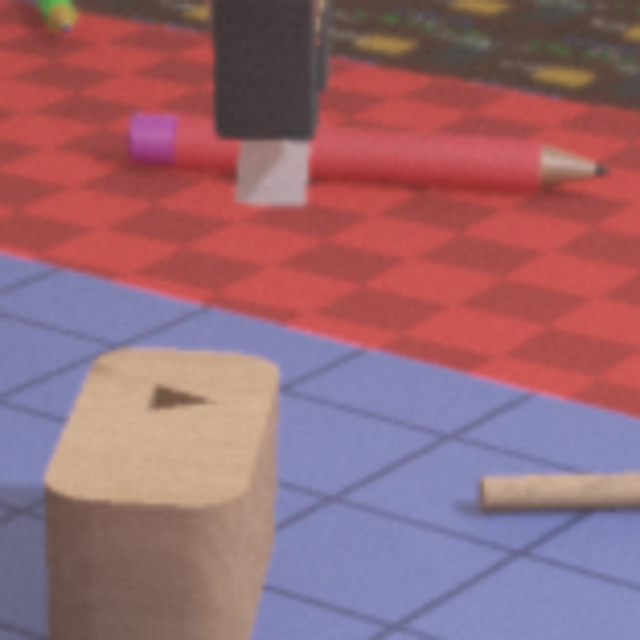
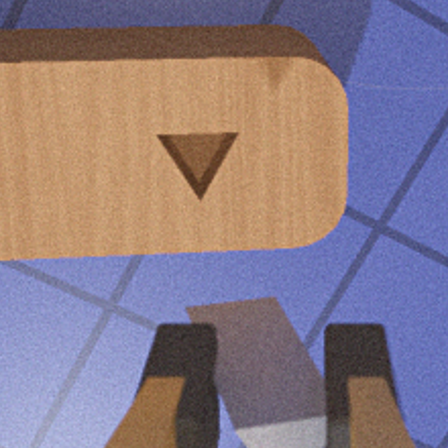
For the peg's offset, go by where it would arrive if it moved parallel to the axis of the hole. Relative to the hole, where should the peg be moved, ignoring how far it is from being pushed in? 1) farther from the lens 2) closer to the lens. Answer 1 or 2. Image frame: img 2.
2
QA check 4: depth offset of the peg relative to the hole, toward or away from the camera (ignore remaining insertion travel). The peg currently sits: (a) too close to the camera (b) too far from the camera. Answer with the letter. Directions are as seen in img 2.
b
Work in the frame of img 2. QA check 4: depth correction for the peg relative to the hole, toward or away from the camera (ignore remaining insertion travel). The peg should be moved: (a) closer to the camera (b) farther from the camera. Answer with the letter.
a
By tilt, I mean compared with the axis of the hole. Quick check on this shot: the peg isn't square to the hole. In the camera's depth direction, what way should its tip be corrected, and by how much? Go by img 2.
Away from the camera, 3°
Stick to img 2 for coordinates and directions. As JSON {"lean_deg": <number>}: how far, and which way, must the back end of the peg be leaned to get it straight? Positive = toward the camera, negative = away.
{"lean_deg": 3}
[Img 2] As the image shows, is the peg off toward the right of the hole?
Yes
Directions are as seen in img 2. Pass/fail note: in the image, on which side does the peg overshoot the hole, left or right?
Right
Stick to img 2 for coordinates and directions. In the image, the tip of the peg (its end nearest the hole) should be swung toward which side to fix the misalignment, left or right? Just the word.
right
